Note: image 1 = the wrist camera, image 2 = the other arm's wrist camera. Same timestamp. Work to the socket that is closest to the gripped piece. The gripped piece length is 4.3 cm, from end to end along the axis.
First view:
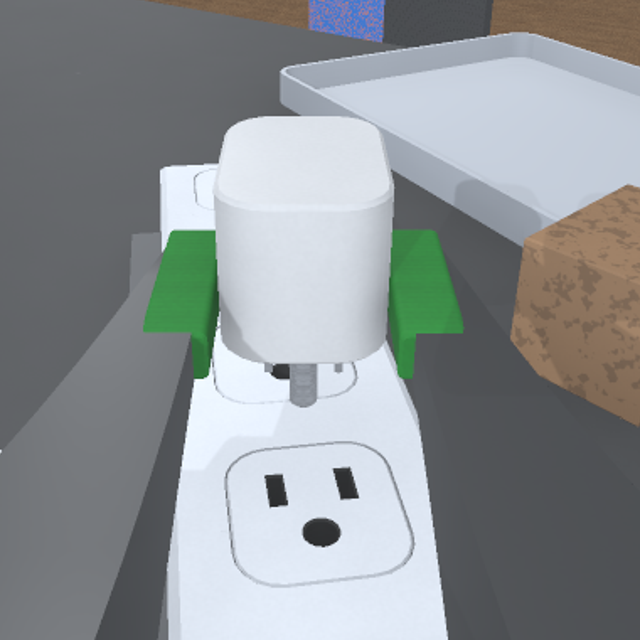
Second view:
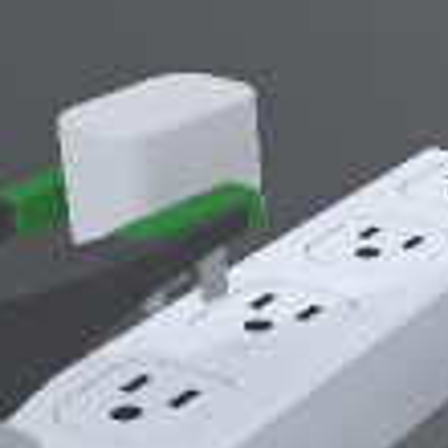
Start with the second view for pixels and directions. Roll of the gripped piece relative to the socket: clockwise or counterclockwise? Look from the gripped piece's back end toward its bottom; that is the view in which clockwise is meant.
clockwise

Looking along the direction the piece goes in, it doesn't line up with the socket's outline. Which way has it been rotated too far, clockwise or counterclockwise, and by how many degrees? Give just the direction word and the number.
clockwise 9

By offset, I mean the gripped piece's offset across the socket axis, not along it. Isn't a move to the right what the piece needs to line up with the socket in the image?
No

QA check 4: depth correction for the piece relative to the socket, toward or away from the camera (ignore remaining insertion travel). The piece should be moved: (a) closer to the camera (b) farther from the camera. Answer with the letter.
a

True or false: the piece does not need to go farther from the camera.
True
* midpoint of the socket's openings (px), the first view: [315, 507]
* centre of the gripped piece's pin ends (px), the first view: [303, 380]
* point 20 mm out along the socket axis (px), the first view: [317, 416]
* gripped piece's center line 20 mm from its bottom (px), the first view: [303, 283]
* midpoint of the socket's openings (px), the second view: [144, 401]
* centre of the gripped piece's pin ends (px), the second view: [176, 299]
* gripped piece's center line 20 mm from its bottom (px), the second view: [167, 210]
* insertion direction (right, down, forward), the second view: [0.11, 0.83, 0.55]
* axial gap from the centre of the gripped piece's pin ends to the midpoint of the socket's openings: 18 mm
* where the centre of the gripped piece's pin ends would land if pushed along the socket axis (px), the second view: [182, 374]
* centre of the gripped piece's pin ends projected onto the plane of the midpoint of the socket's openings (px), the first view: [302, 455]

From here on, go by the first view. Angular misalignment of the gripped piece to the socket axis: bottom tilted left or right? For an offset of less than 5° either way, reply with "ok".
ok

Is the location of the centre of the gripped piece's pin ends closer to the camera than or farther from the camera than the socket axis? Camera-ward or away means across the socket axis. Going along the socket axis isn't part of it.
farther

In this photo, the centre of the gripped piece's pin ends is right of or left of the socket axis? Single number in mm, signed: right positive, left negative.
-2

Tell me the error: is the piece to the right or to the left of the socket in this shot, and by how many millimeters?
To the left, 2 millimeters
